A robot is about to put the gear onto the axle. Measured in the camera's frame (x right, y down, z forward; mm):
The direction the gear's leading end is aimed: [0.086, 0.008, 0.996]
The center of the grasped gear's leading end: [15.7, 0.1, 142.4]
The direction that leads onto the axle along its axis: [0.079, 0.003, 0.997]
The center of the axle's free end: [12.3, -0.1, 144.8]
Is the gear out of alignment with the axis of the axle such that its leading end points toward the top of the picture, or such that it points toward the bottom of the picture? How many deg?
0°
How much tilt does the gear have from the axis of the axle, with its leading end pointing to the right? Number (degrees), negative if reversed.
0
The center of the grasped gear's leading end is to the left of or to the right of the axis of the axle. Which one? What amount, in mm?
right, 3.6 mm
